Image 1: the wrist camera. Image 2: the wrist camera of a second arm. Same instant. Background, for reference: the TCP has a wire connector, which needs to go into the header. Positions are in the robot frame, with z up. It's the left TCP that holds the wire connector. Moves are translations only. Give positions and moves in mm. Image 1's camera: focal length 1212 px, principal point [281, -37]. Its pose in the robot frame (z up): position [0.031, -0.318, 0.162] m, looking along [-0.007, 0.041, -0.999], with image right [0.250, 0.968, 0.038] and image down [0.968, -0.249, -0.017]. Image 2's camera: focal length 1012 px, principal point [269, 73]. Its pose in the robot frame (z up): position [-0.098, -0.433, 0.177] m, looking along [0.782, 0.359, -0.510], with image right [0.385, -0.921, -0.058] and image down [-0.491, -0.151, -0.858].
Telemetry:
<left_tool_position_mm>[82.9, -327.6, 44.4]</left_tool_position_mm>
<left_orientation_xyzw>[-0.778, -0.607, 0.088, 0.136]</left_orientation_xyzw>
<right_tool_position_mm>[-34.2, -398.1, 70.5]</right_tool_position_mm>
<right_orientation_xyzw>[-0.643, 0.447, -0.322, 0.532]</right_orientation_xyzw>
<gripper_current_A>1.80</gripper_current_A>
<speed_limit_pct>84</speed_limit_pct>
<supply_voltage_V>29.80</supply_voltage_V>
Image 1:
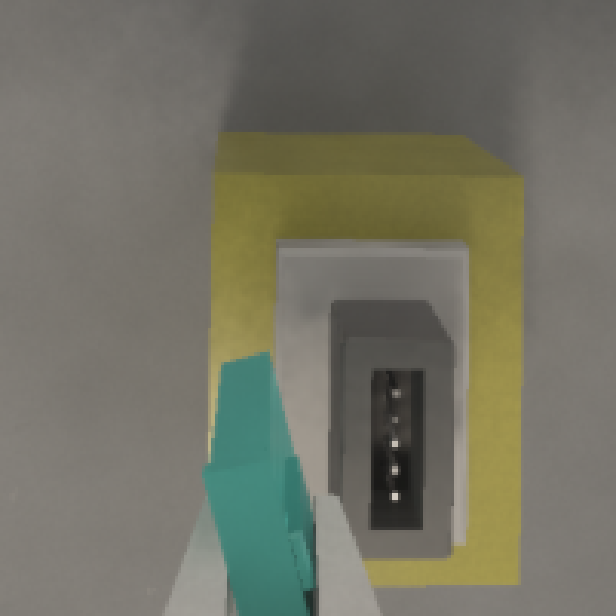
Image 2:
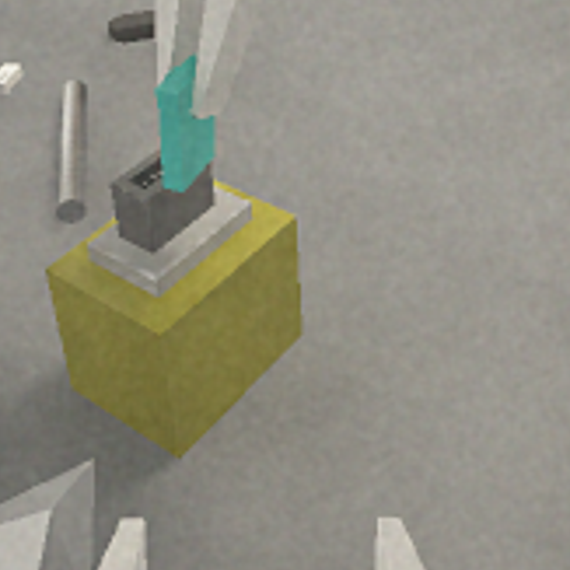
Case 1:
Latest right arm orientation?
[-0.643, 0.447, -0.322, 0.532]

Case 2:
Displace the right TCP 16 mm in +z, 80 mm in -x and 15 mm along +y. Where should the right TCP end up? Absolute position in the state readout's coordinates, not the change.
[-114.2, -383.1, 86.5]
